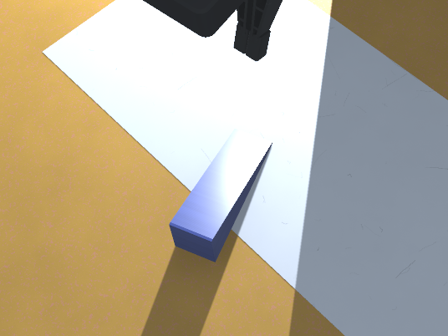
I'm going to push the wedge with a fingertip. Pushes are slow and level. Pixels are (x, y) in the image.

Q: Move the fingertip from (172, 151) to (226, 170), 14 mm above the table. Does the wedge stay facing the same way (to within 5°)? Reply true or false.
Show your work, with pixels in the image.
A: In the image, it goes mostly right.
The center of mass is at (216, 202).
The push's line passes above the center of mass.
Pushing right, above the center of mass, turns it clockwise.
Answer: false
